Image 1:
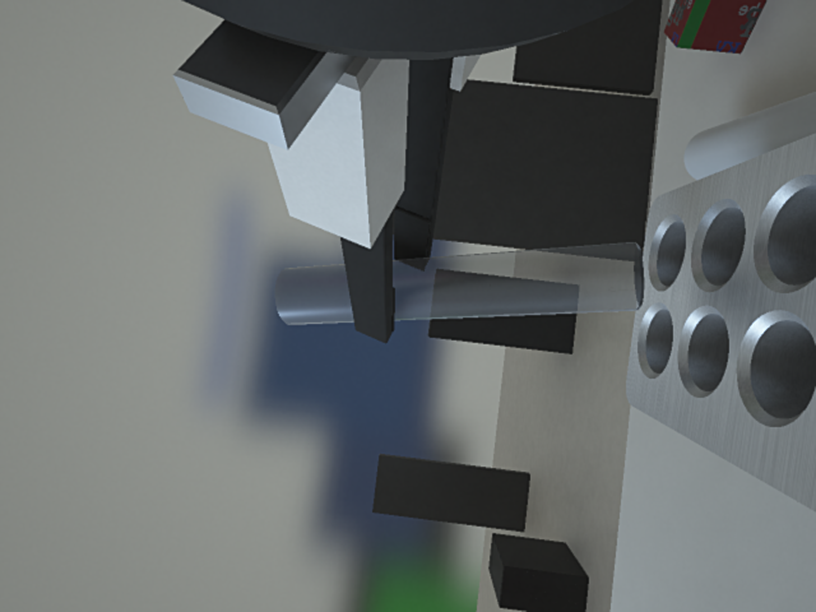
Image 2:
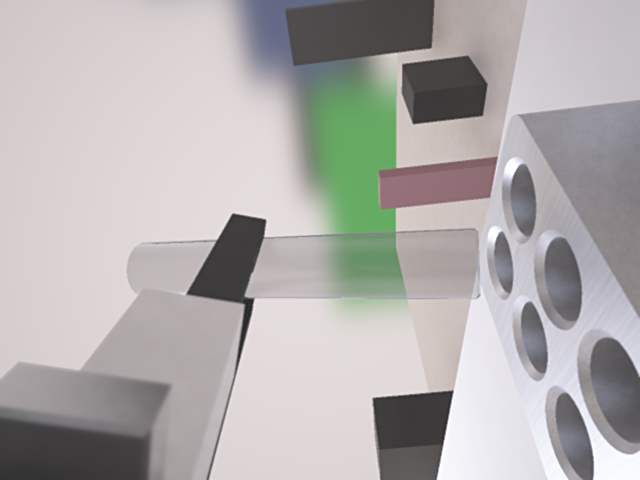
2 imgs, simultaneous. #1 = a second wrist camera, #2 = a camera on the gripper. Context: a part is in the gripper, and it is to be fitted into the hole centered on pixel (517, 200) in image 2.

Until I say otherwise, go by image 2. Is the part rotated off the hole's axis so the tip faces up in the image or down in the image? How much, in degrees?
Down, 4 degrees

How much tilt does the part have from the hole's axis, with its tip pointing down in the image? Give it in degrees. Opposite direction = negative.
4

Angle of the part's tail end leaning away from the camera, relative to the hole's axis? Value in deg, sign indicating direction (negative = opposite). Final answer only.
16

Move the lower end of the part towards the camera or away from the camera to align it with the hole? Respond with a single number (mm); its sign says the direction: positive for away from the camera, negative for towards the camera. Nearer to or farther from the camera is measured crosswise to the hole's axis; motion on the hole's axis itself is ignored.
2

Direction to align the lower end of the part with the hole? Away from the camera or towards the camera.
Away

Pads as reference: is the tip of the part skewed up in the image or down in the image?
Up

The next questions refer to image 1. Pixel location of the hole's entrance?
(665, 253)

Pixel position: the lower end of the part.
(638, 276)

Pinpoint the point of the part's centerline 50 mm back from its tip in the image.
(475, 285)

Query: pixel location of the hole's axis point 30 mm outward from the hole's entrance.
(575, 243)

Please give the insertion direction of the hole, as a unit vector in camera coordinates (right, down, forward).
[0.99, 0.12, -0.03]

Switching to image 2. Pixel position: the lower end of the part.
(479, 263)

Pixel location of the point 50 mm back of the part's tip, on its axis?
(318, 266)

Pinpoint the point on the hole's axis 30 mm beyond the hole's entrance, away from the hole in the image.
(416, 212)

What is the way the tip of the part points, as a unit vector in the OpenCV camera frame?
[0.94, -0.03, -0.33]

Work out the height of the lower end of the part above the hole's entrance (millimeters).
14 mm

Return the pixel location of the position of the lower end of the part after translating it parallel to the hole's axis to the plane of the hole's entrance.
(526, 258)

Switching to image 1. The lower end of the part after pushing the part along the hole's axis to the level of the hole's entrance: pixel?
(684, 281)

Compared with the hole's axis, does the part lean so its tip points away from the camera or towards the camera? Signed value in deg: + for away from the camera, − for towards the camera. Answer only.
-13

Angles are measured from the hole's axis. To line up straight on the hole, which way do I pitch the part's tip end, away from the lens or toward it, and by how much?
Away from the lens, 13°

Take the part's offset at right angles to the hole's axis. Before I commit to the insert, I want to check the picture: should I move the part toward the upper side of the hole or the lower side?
Move it toward the upper side in the picture.
